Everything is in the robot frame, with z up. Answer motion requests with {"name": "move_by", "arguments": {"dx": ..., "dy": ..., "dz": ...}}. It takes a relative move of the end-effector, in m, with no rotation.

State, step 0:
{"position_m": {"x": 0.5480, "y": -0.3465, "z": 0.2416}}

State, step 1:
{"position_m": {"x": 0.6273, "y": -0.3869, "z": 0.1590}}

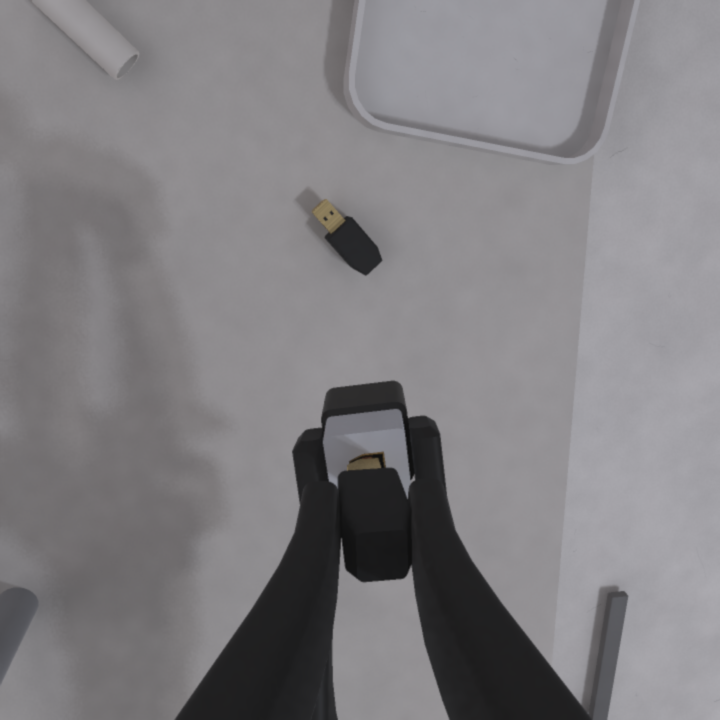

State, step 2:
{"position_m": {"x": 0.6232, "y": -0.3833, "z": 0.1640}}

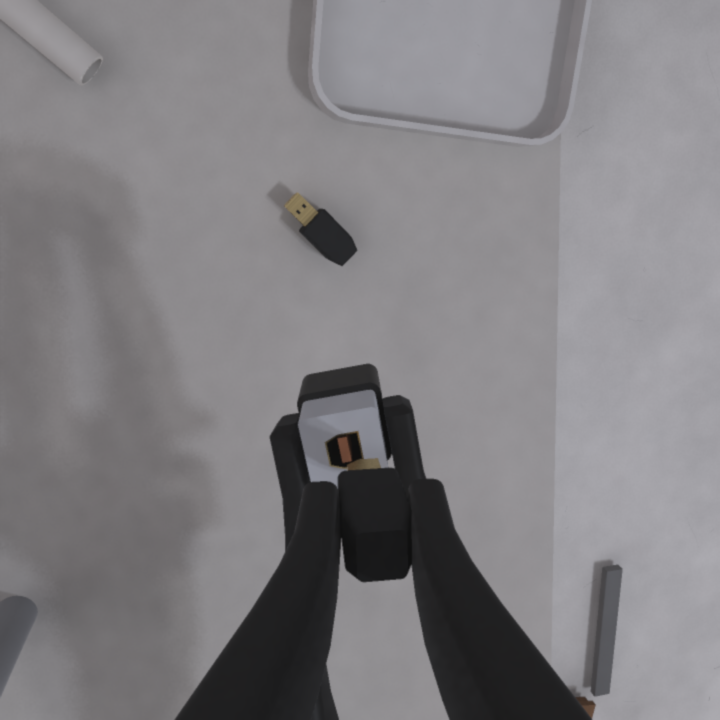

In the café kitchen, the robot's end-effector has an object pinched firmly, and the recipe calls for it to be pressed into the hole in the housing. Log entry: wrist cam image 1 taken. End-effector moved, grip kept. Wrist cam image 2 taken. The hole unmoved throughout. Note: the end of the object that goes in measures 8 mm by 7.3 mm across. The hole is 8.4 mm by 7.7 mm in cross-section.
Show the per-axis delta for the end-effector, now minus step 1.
{"x": -0.0041, "y": 0.0036, "z": 0.0050}
